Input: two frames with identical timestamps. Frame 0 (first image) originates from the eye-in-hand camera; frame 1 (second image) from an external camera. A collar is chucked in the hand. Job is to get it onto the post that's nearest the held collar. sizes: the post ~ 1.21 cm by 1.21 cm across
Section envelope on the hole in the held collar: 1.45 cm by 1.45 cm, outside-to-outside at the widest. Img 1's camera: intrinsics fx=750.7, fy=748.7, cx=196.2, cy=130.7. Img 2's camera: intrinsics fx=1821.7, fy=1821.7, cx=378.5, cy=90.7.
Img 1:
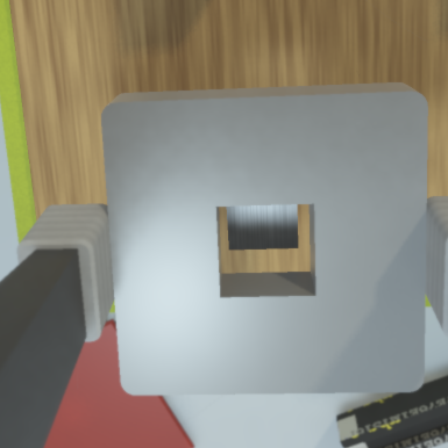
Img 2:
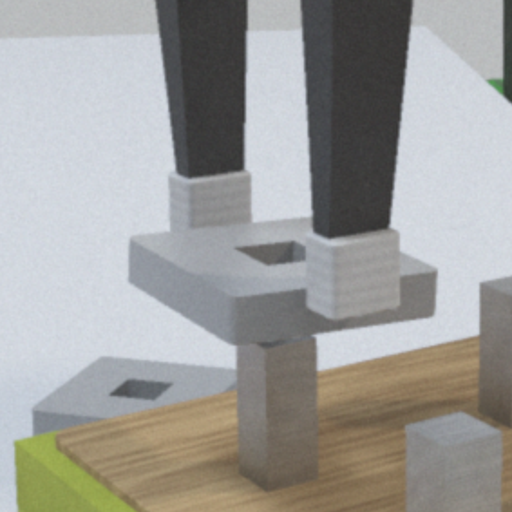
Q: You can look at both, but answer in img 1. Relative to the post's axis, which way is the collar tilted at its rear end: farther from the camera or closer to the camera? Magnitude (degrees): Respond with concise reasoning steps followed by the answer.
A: If it were straight, the collar would be seen about 22° from end-on
It's seen about 19° from end-on
Its rear end leans 22 - 19 = 3° closer to the camera, so its leading end points farther from the camera
So: Closer, 3 degrees
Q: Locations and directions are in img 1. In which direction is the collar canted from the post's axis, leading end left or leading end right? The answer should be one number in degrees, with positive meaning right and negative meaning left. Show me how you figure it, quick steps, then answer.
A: Leading end at (264, 230)
10 mm back along its center line: (266, 252)
If it were straight, that would be at (265, 256)
The difference has a component of 1.3 px right
At about 6.72 px/mm, that's 1.3 / 6.72 = 0.2 mm
Its rear end leans asin(0.2 / 10) = 1° that way, so its leading end points left
So: -1
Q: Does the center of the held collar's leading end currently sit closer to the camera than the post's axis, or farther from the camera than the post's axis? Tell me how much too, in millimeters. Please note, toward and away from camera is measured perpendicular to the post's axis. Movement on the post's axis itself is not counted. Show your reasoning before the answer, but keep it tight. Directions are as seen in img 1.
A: Img 1: leading end at (264, 230), post at (262, 216)
Img 2: leading end at (279, 298), post at (276, 335)
Let g be the gap along the axis, d the offset away from img 1's camera, and s the offset to the right in img 1
s ≈ 0.3 mm
In img 1 it looks 2.2 mm out along the axis: 0.36 g + 0.93 d = 2.2
In img 2 it looks 7.4 mm out along the axis: 0.95 g - 0.15 d - 0.28 s = 7.4
Solving: g = 7.8 mm, d = -0.6 mm
So: Closer, 0.6 mm
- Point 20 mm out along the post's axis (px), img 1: (263, 266)
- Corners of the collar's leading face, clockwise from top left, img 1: (111, 93), (413, 81), (410, 360), (130, 364)
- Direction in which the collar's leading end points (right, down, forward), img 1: [0.06, -0.20, 0.98]
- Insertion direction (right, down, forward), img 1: [0.08, -0.26, 0.96]
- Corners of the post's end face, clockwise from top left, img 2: (235, 332), (286, 322), (316, 337), (265, 348)
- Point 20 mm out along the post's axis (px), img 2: (274, 240)
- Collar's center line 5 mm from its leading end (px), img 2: (280, 274)
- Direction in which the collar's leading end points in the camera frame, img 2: [-0.05, 0.98, 0.18]
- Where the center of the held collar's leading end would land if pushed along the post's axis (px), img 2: (279, 335)
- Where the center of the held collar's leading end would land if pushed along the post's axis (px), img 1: (264, 213)
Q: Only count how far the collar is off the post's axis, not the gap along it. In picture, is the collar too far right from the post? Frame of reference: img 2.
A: Yes
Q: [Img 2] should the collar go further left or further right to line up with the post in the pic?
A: further left
